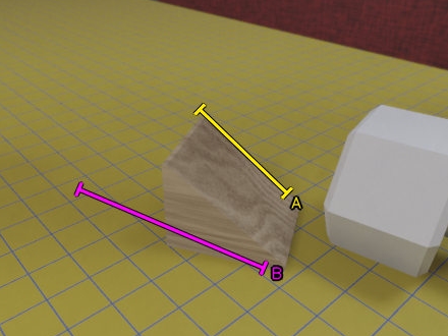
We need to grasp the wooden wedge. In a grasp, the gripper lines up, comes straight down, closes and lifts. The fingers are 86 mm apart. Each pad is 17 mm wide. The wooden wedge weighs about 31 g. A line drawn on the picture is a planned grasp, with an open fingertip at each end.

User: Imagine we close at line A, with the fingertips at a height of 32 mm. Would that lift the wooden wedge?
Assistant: No.
